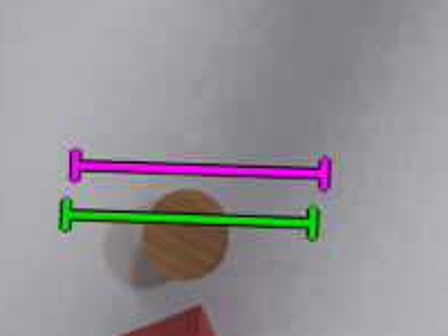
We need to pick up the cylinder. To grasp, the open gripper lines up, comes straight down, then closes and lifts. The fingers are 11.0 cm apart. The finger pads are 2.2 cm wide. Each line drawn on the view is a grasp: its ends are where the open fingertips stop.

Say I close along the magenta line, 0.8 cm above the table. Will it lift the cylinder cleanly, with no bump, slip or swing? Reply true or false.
false
